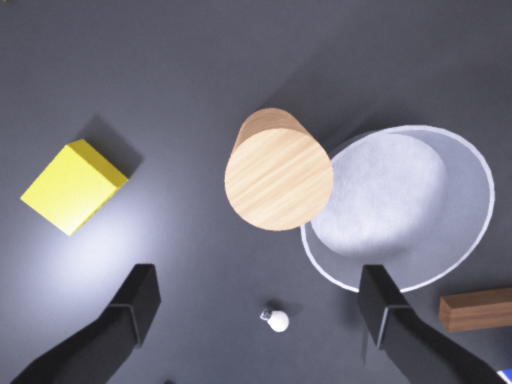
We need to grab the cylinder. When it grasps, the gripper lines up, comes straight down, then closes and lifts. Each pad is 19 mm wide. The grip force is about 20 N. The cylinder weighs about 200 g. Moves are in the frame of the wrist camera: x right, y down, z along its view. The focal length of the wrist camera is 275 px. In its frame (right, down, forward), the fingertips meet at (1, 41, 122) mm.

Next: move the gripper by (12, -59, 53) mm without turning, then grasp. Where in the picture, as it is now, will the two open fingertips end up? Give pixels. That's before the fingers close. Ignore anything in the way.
(207, 163) and (347, 163)

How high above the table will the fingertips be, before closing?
91 mm

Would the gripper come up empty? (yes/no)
no
